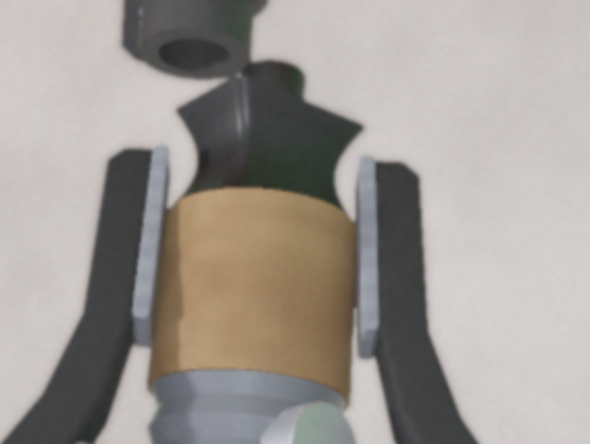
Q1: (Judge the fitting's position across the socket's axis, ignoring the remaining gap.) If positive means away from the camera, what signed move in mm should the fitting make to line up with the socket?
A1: +2 mm
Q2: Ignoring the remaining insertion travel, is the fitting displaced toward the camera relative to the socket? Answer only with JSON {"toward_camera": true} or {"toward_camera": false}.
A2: {"toward_camera": true}
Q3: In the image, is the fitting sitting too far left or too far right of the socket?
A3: Right
